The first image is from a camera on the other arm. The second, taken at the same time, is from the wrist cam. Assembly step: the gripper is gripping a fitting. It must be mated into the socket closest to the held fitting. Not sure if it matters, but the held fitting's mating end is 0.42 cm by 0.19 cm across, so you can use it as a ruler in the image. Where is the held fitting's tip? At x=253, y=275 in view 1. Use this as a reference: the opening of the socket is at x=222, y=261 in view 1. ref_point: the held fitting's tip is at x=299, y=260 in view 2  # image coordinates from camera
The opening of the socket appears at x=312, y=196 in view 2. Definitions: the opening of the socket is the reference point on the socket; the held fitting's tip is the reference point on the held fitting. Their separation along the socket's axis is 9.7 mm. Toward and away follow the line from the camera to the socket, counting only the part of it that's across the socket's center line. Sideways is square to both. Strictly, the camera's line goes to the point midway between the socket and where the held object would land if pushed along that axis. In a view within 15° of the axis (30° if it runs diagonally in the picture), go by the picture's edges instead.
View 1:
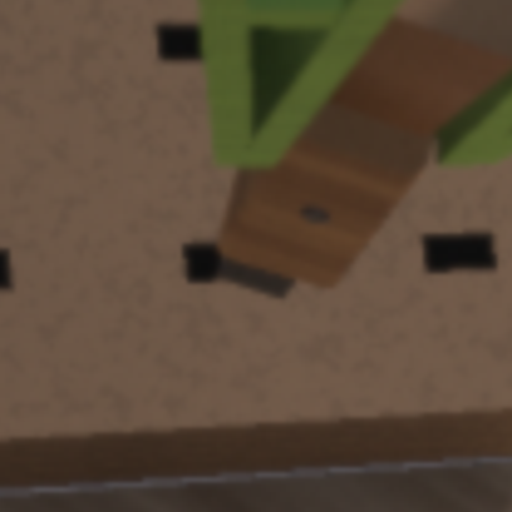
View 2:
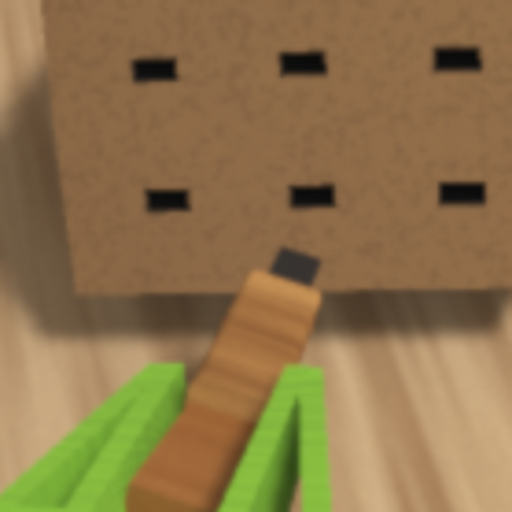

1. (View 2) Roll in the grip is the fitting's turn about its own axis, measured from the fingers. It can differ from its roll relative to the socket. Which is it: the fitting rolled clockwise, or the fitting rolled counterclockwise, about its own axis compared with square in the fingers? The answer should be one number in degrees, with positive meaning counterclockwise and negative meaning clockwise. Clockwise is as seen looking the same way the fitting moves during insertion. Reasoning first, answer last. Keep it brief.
Across its tip, its midline runs from x=279, y=253 to x=319, y=267
Square in the fingers, that would run from x=278, y=260 to x=320, y=260
So it's rolled about 20° clockwise
Answer: -20
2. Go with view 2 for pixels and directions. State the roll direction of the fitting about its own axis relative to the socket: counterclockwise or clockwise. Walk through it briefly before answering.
Across its tip, its midline runs from x=279, y=253 to x=319, y=267
Matched to the socket, that would run from x=278, y=260 to x=320, y=260
So it's rolled about 21° clockwise
Answer: Clockwise
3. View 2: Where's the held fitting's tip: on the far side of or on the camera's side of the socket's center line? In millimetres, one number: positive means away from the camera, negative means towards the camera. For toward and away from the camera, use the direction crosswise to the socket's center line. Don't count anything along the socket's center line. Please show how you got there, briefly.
View 2: tip at x=299, y=260, socket at x=312, y=196
View 1: tip at x=253, y=275, socket at x=222, y=261
Let g be the gap along the axis, d the offset away from view 2's camera, and s the offset to the right in view 2
s ≈ 1.6 mm
In view 2 it looks 6.2 mm out along the axis: 0.36 g + 0.93 d - 0.01 s = 6.2
In view 1 it looks 0.3 mm out along the axis: 0.29 g - 0.95 d + 0.13 s = 0.3
Solving: g = 9.8 mm, d = 2.9 mm
Answer: 2.9
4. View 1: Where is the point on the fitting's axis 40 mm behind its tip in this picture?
x=389, y=63
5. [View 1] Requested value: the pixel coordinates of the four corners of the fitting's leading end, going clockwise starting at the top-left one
x=223, y=249, x=290, y=272, x=282, y=300, x=215, y=278
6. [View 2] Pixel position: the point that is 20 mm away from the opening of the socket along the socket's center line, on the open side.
x=278, y=267
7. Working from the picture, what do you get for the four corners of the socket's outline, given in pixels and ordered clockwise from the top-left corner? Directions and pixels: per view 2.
x=289, y=187, x=332, y=186, x=334, y=206, x=291, y=207
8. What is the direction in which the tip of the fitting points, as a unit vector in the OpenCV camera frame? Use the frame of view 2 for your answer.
[0.00, -0.41, 0.91]
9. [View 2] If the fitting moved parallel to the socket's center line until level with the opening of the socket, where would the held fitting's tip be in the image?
x=314, y=227
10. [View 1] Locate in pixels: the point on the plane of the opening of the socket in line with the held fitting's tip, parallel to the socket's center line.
x=228, y=313
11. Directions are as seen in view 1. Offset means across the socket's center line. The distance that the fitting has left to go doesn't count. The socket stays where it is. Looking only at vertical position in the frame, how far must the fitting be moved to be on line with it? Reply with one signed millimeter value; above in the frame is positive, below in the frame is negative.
+3.3 mm
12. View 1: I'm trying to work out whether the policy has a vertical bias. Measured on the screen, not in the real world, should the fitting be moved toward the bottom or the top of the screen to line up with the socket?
Top
